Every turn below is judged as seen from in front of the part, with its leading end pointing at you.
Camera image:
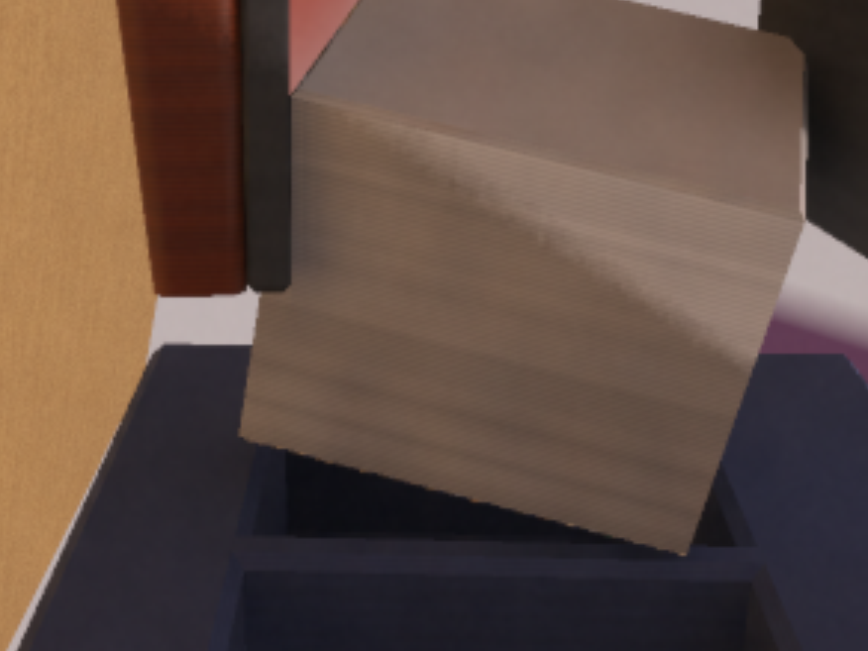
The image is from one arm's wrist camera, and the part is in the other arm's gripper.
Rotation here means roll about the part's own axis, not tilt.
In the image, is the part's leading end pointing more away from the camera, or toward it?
Away
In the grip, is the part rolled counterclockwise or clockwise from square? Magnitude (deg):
Counterclockwise, 21°
